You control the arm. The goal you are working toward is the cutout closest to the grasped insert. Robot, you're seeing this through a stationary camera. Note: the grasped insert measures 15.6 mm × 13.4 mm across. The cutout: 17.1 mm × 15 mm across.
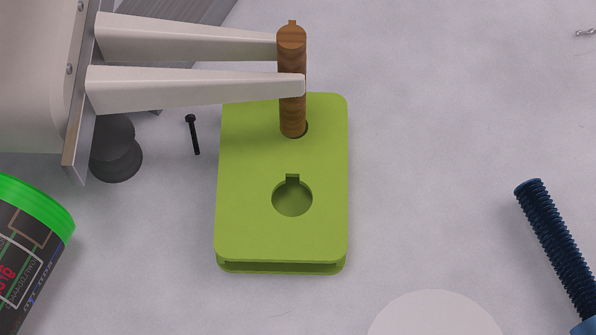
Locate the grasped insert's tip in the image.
[292, 126]
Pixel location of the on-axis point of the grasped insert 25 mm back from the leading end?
[292, 100]
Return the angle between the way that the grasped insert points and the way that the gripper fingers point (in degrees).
92
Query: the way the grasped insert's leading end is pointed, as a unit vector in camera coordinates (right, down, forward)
[0.00, 0.46, 0.89]
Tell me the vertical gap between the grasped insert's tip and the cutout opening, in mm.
2
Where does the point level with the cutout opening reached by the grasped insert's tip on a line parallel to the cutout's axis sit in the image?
[292, 128]
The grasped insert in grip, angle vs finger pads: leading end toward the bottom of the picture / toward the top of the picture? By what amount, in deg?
1 degree down
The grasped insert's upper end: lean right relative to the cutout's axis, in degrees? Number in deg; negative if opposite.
0
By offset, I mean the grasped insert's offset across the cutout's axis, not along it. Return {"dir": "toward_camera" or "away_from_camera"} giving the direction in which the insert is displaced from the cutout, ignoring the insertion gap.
{"dir": "toward_camera"}
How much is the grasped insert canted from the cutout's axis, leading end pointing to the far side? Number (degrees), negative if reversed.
-1
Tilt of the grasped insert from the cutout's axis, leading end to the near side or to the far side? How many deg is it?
1 degree to the near side
